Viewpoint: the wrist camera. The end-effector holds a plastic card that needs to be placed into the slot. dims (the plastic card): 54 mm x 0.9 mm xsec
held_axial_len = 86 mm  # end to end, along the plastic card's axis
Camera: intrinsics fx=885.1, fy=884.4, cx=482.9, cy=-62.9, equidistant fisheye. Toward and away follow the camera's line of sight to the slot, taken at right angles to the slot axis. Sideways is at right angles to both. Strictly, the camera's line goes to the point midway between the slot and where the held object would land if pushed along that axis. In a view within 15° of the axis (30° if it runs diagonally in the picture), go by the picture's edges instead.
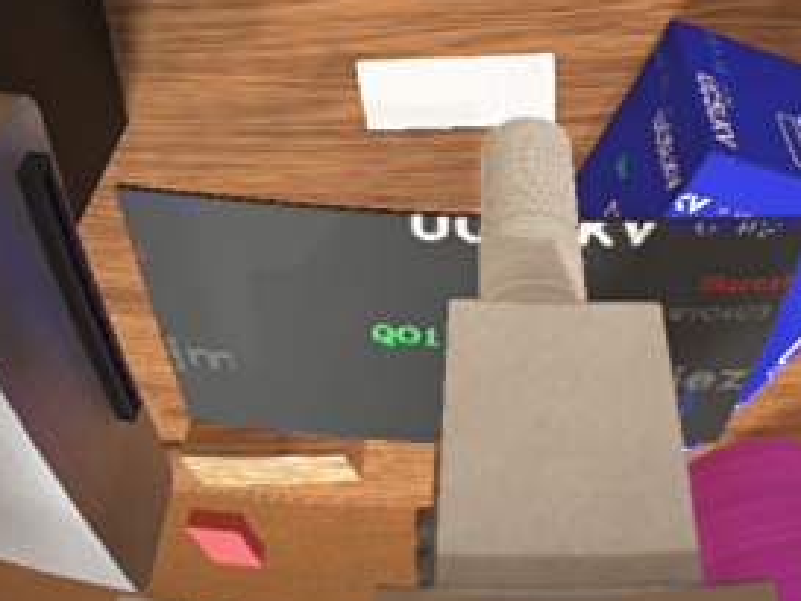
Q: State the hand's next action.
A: It's lined up and straight, so guide it straight in.
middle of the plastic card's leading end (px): [156, 319]
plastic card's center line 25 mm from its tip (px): [328, 339]
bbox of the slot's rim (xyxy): [46, 176, 137, 408]
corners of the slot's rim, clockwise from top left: [51, 176], [137, 402], [135, 408], [46, 183]
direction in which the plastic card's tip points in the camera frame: [-1.00, -0.05, -0.01]
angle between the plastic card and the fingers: 90°
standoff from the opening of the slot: 9 mm
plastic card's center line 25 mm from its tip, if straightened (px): [328, 339]
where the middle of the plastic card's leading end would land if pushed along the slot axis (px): [96, 309]
